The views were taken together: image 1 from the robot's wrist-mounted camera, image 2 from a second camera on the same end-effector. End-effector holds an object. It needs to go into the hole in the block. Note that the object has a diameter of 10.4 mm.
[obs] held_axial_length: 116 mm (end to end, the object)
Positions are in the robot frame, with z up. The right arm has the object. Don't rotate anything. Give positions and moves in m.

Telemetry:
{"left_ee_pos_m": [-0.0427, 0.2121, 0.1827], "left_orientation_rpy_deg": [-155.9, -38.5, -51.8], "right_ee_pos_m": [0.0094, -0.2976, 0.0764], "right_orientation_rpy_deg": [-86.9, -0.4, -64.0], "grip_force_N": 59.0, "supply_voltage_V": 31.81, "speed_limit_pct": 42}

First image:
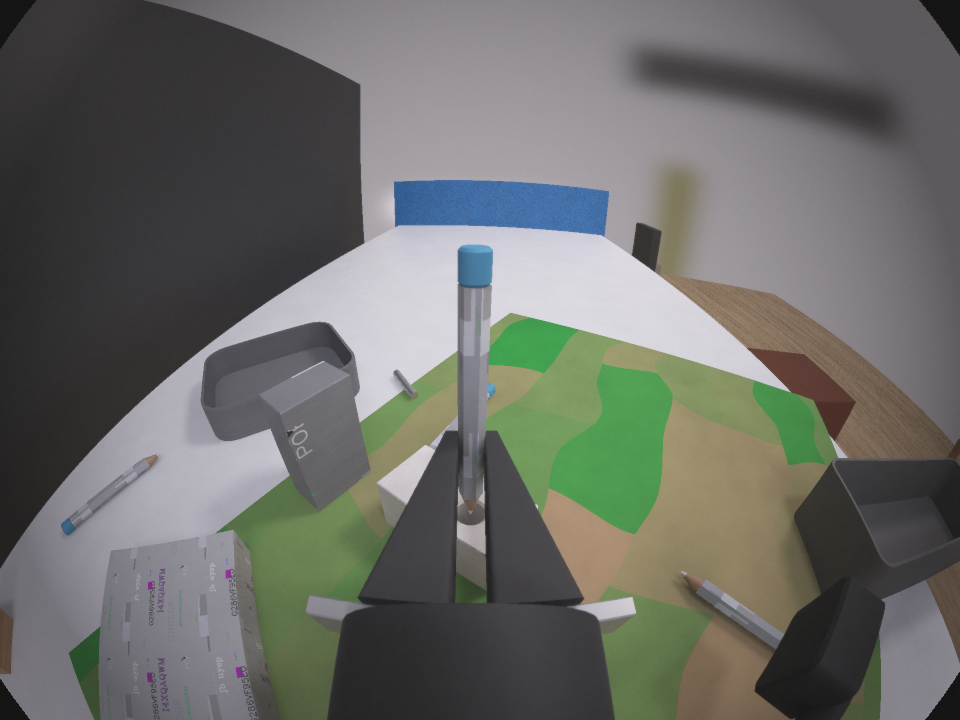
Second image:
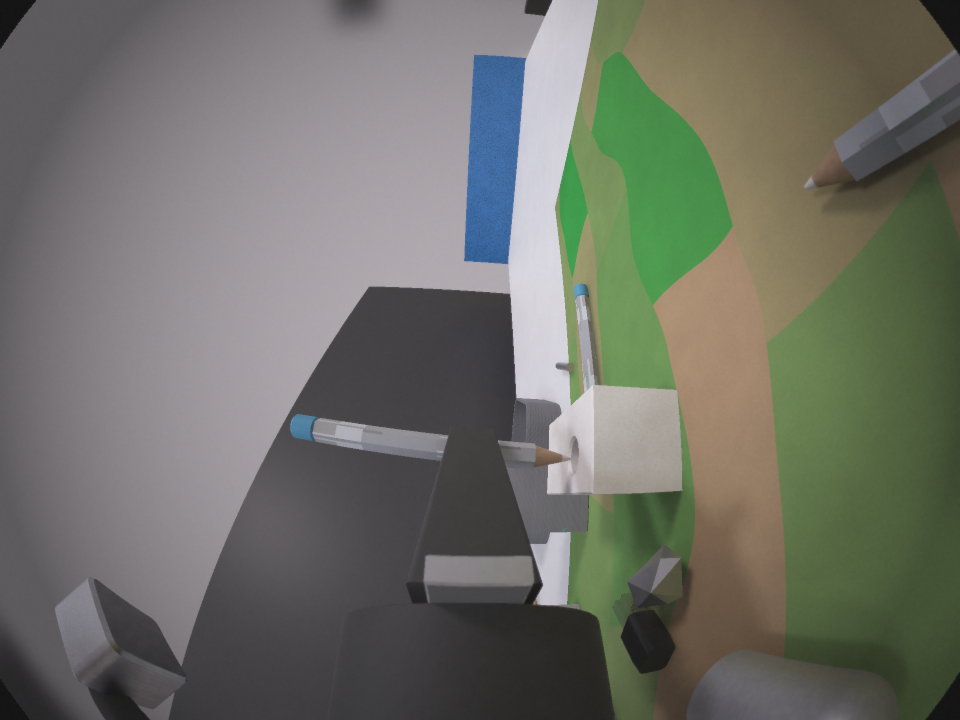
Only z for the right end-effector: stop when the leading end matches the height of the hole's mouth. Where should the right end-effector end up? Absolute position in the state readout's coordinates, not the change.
[0.0094, -0.2976, 0.0751]
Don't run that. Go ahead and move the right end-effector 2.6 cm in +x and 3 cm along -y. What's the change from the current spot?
[0.0260, -0.0300, 0.0000]
